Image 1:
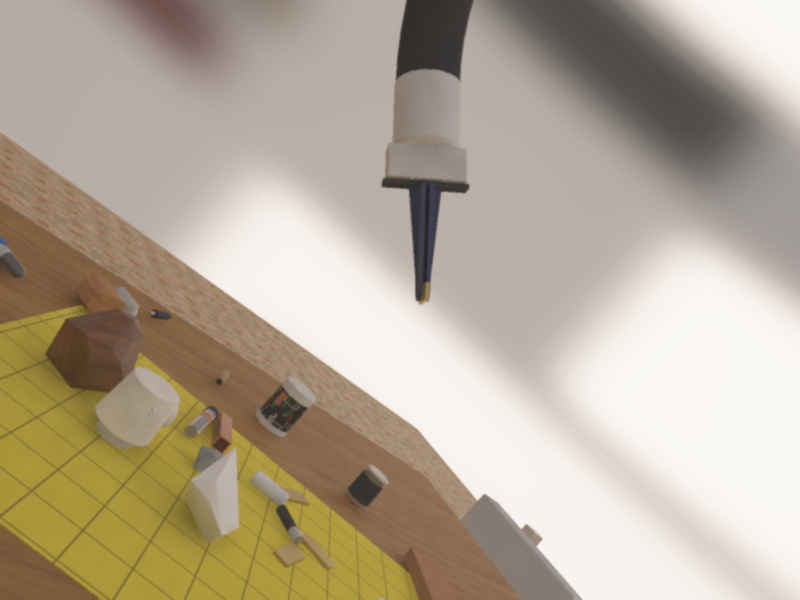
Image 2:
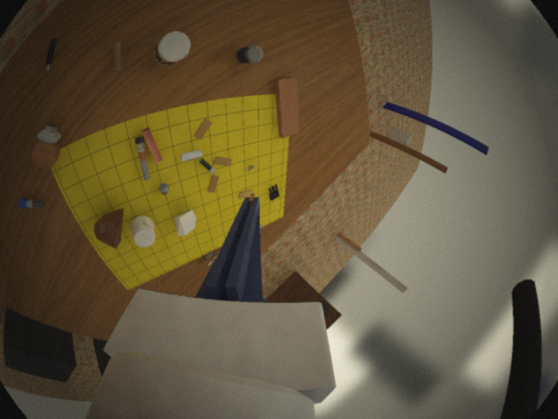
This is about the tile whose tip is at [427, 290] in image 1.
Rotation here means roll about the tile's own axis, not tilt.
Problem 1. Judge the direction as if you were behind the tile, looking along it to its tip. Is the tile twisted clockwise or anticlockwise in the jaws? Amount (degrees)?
1° anticlockwise
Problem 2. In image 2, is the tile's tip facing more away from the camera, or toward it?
Away
